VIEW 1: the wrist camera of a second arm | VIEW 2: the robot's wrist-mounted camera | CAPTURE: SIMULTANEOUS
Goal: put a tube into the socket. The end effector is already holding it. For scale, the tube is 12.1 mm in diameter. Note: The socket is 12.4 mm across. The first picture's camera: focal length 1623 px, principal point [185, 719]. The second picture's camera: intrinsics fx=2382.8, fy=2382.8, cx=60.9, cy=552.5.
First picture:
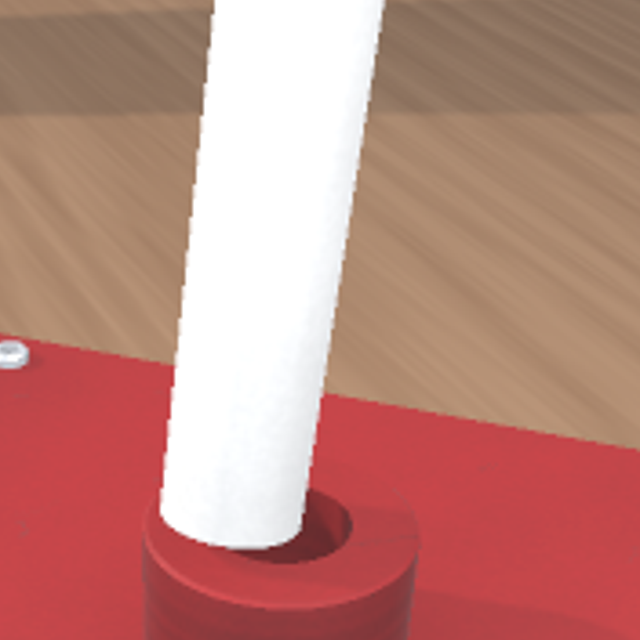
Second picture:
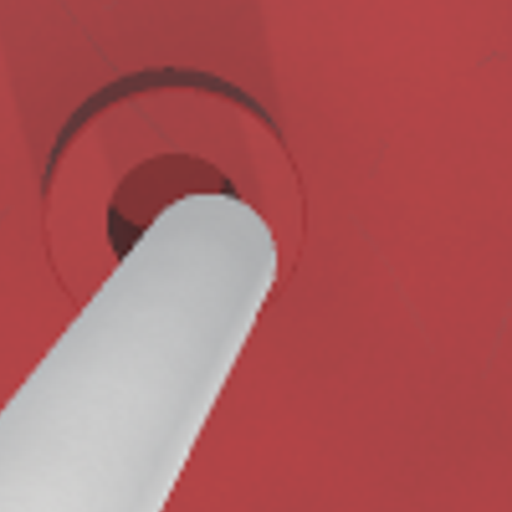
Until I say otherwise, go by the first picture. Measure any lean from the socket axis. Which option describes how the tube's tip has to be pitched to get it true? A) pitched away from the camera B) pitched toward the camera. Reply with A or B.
A

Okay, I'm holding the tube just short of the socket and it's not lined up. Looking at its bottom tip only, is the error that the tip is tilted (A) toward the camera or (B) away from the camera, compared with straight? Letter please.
A

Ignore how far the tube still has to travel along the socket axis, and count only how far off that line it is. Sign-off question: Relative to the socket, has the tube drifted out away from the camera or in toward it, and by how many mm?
In toward the camera, 1.3 mm

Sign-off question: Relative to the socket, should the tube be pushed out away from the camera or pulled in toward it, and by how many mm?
Out away from the camera, 1.3 mm

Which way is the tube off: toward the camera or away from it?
Toward the camera, 1.3 mm.

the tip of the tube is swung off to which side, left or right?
left

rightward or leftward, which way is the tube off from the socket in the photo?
leftward
